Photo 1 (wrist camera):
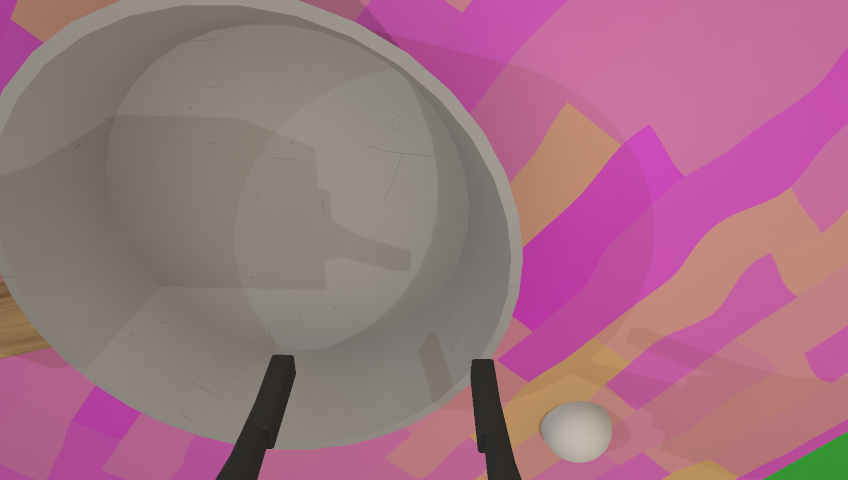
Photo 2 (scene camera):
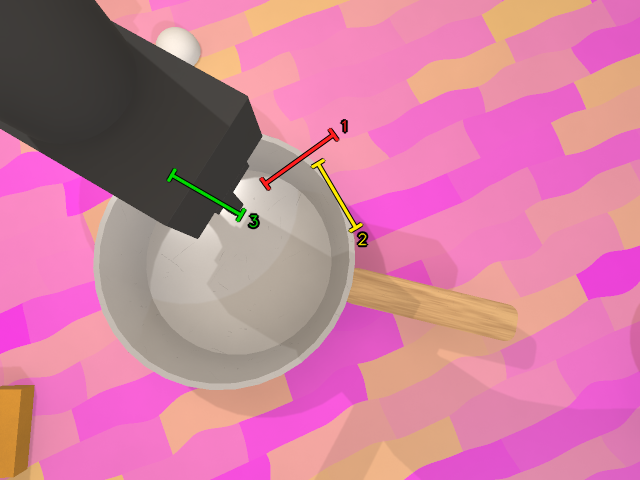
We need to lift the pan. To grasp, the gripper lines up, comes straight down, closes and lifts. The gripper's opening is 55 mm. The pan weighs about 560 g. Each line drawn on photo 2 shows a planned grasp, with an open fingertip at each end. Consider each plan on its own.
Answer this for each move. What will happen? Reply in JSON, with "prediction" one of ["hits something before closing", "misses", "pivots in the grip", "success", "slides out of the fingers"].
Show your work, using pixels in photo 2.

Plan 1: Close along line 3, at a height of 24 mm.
Open fingertips: (171, 175) and (241, 214)
Way in: a finger hits the pan at (156, 157).
Answer: {"prediction": "hits something before closing"}

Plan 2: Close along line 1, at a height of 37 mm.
Open fingertips: (265, 183) and (333, 134)
Way in: clear.
The fingers overlap it by 8 mm from their tips.
Width at the pads: 7 mm
Once gripped, the pads press on it about 20° from head-on.
Weight: about 560 g
Center of mass: (244, 260), 74 mm horizontally from the middle of where it's gripped
That's more twist than the pads can resist.
Answer: {"prediction": "pivots in the grip"}
